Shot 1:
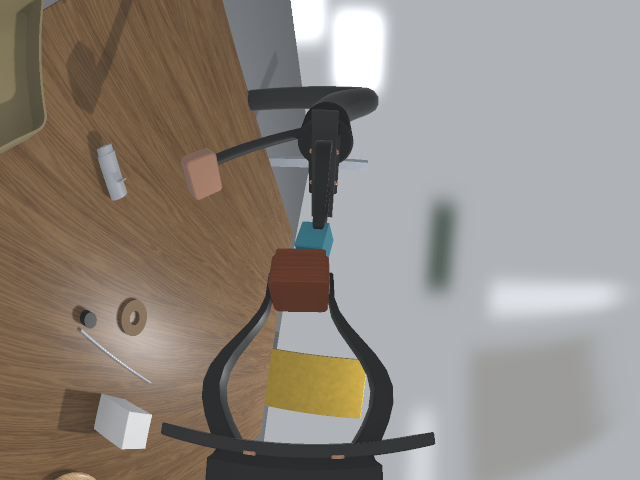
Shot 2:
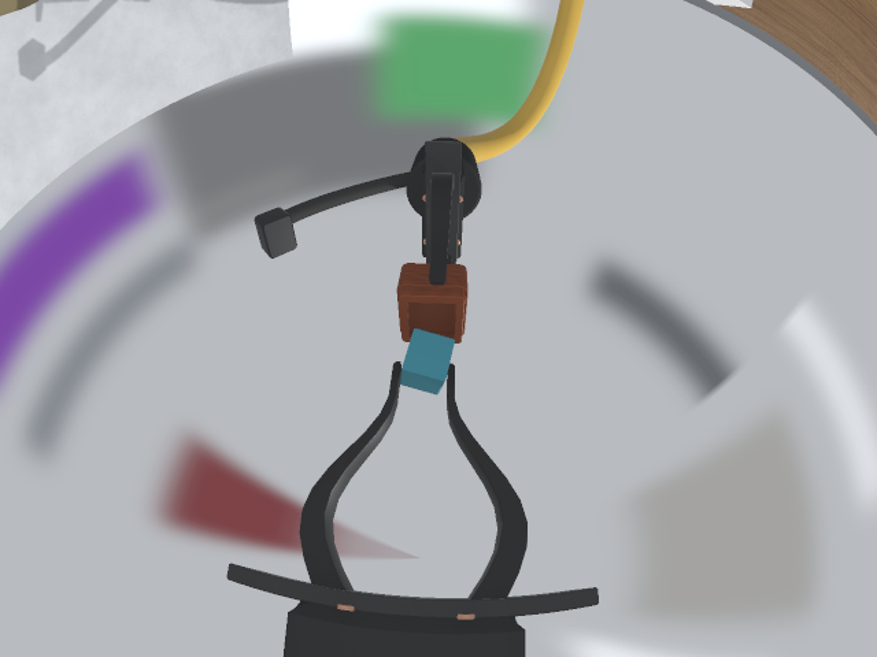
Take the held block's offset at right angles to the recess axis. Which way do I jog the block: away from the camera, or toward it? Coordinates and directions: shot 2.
toward

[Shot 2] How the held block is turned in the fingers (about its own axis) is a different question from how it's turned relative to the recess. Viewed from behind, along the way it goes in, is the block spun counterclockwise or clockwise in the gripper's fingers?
clockwise

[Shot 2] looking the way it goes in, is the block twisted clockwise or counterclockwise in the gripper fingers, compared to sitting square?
clockwise

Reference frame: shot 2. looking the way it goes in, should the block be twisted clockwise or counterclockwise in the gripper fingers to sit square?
counterclockwise

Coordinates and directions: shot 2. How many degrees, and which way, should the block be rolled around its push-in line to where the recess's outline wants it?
11° counterclockwise.

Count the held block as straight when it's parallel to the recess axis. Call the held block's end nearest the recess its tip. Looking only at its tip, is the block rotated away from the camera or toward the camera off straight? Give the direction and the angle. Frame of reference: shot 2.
Toward the camera, 15°

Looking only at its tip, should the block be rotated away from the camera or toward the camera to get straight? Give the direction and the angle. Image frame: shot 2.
Away from the camera, 15°

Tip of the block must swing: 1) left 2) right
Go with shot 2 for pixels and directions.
1

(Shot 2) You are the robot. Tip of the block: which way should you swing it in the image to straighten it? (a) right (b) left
b
